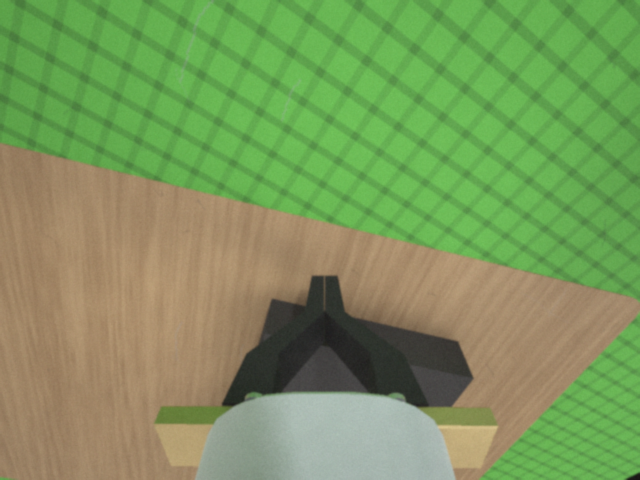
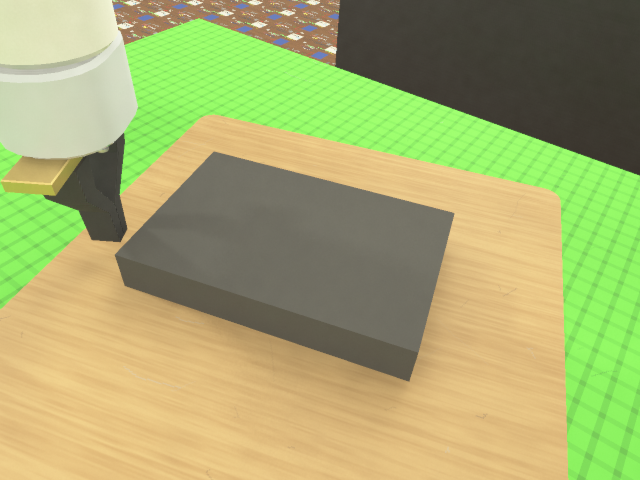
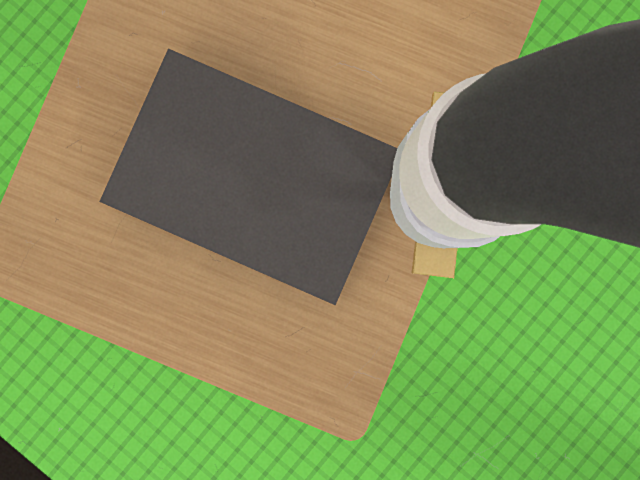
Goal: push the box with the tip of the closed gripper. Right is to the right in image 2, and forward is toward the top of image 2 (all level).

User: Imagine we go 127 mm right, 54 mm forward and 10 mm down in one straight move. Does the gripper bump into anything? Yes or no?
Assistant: Yes
